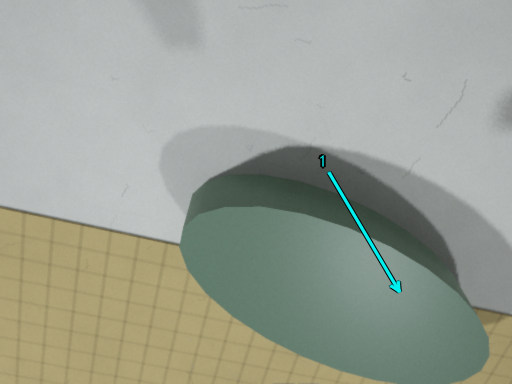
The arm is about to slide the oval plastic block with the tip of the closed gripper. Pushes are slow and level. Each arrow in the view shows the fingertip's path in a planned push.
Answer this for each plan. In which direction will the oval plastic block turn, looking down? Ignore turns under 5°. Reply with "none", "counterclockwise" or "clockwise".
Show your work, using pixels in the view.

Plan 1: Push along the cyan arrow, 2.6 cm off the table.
Center of mass: (338, 283)
Path: (329, 173) to (398, 290)
Looking along the push, its line passes 2.4 cm left of the center of mass.
Pushing on the left turns it clockwise.
Answer: clockwise
